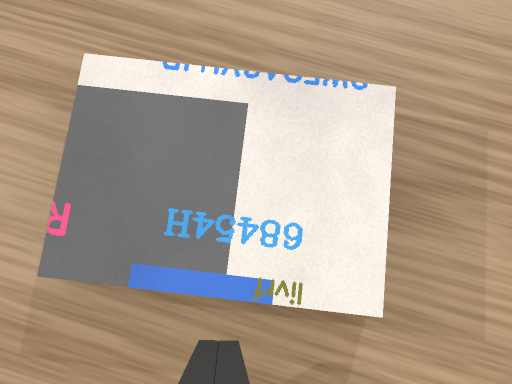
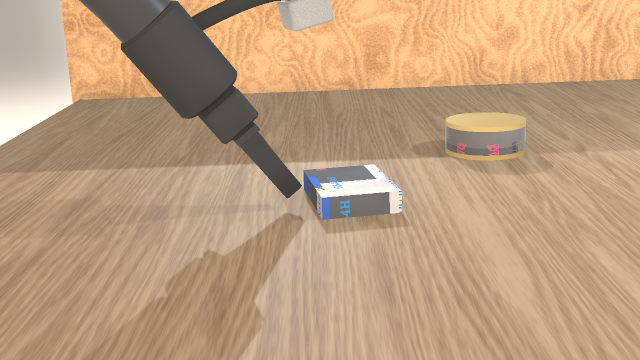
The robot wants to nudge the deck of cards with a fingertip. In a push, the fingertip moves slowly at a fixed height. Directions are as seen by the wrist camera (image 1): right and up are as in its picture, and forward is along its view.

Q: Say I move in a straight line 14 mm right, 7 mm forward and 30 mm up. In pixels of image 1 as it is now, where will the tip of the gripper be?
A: (270, 249)

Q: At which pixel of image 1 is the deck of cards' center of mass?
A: (226, 185)

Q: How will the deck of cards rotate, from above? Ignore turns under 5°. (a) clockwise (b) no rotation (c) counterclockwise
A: c

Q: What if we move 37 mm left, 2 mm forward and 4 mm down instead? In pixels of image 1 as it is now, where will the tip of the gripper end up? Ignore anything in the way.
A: (88, 373)

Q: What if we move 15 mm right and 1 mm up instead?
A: (272, 356)

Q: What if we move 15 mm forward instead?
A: (223, 344)

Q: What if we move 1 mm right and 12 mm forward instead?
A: (225, 347)
